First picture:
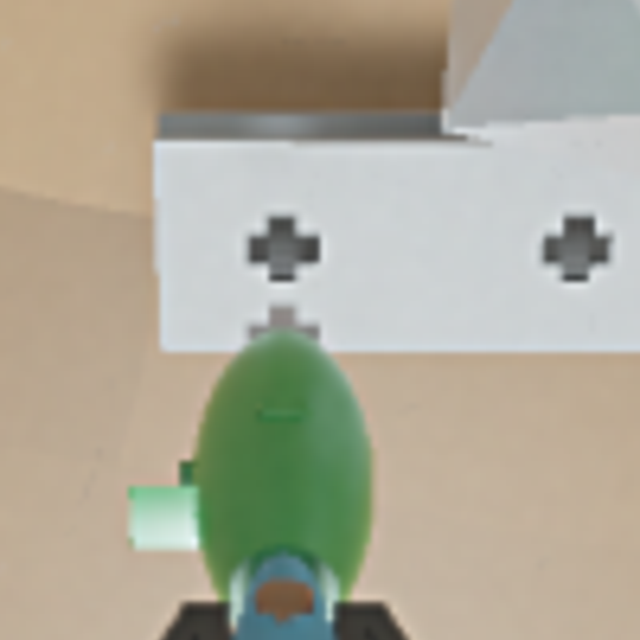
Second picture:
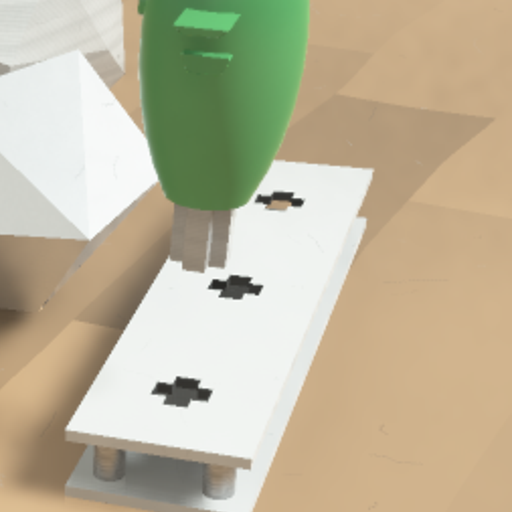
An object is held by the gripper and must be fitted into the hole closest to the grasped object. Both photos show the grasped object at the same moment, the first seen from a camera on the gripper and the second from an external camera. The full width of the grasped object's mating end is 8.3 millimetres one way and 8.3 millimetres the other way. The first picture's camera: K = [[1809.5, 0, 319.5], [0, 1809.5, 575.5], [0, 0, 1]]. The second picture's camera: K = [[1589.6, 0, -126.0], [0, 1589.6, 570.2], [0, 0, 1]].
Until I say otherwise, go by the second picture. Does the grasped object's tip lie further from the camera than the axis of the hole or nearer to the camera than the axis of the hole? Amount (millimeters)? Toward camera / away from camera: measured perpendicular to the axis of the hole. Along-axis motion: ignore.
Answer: 0.4 mm nearer
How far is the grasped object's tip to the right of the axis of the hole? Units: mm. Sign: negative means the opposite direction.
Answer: 1.5
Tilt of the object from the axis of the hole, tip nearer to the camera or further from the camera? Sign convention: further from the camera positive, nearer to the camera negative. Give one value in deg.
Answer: 0.5
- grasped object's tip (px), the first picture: (283, 336)
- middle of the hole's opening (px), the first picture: (283, 249)
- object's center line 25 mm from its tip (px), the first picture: (283, 445)
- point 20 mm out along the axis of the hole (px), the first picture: (283, 314)
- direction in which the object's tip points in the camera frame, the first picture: [-0.02, -0.57, 0.82]
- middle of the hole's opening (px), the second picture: (182, 391)
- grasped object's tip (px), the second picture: (199, 260)
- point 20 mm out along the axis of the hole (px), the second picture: (188, 274)
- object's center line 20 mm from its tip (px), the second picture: (213, 128)
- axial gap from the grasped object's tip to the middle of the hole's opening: 22.5 mm
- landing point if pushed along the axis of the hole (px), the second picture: (191, 393)
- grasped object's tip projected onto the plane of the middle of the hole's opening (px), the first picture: (282, 260)
